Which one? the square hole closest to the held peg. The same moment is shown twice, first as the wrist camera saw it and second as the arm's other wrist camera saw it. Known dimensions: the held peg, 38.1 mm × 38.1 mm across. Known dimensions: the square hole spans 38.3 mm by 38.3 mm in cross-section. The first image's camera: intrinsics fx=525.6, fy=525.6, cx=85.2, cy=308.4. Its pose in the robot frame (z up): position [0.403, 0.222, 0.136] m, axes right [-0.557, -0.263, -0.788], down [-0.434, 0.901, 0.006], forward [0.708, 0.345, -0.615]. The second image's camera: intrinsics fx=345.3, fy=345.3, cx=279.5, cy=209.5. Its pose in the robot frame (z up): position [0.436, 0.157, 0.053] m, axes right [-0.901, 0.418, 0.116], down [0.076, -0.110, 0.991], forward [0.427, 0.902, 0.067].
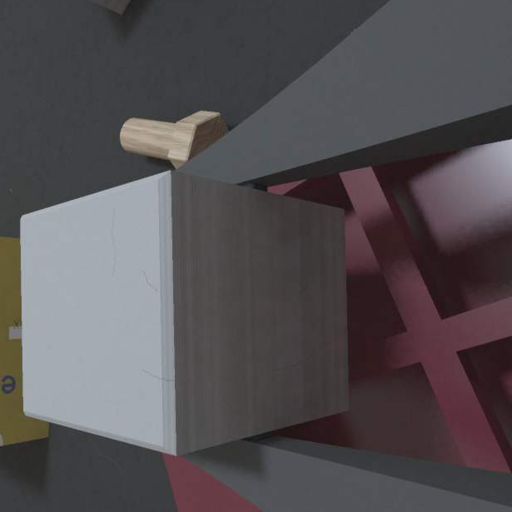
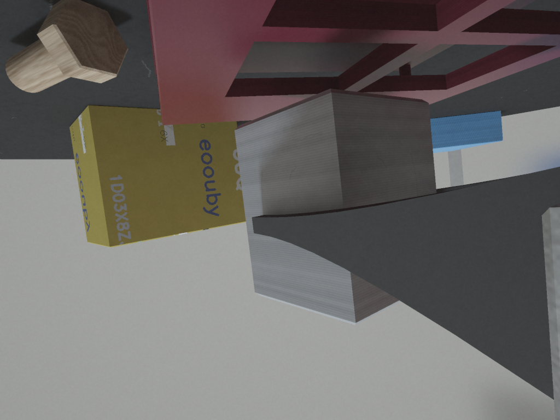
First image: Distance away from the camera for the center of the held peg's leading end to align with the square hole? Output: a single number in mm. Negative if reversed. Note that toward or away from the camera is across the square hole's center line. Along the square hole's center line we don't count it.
-0.4
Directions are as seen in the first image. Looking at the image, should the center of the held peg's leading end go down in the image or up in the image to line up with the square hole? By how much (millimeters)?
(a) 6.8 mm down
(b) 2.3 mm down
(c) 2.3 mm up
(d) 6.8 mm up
d
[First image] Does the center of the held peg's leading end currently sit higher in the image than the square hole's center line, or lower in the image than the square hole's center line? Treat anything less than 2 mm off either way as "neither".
lower
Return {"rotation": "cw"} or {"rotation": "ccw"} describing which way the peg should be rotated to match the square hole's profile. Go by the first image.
{"rotation": "ccw"}
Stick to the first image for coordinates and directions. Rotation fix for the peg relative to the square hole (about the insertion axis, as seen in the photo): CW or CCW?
CCW
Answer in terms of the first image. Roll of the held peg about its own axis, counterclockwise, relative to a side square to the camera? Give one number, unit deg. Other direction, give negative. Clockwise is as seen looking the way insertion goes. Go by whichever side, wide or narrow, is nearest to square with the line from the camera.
0
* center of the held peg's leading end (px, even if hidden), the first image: (262, 311)
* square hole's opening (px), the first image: (288, 281)
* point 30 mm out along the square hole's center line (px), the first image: (203, 277)
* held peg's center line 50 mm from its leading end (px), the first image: (81, 314)
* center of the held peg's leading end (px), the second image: (327, 112)
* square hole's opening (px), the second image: (307, 74)
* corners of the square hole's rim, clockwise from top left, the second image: (254, 41), (418, 43), (339, 93), (224, 97)
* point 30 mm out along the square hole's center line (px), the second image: (320, 187)
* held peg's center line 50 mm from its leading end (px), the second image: (346, 288)
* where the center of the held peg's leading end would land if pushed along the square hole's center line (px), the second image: (324, 77)
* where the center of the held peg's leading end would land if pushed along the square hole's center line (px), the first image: (286, 310)
